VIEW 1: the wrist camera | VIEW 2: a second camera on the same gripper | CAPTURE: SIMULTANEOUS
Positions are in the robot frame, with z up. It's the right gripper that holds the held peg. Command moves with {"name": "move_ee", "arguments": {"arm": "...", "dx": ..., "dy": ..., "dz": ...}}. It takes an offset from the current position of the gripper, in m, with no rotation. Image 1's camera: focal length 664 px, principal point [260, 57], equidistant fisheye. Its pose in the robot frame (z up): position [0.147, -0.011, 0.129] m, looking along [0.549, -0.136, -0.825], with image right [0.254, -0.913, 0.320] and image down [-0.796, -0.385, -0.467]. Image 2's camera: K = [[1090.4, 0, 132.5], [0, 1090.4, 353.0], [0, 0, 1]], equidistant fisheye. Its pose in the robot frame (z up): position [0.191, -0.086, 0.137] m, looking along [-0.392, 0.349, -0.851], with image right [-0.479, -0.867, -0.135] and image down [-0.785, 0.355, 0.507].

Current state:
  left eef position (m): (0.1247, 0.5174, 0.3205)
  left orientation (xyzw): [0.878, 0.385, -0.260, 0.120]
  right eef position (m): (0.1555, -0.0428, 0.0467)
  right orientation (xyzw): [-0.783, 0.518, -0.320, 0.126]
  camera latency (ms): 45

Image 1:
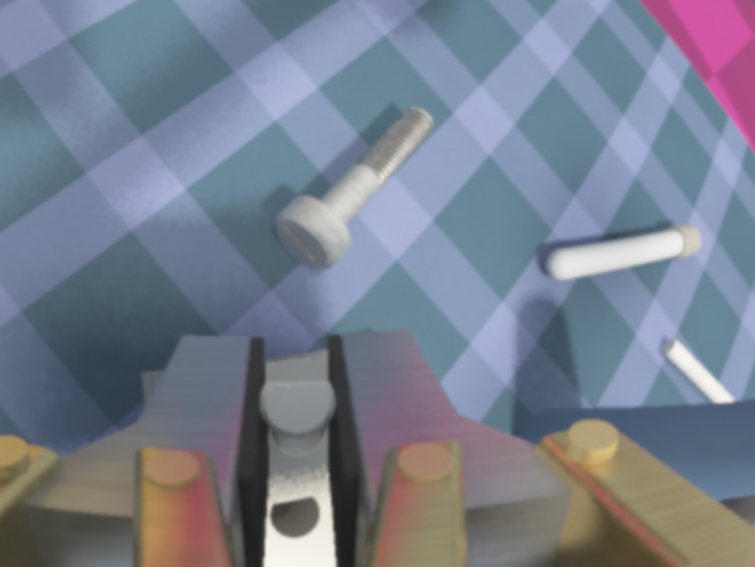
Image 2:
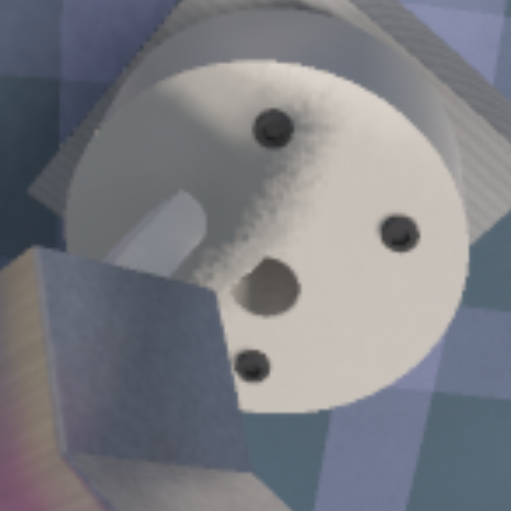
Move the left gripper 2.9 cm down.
{"name": "move_ee", "arguments": {"arm": "left", "dx": 0.0000, "dy": 0.0000, "dz": -0.0290}}
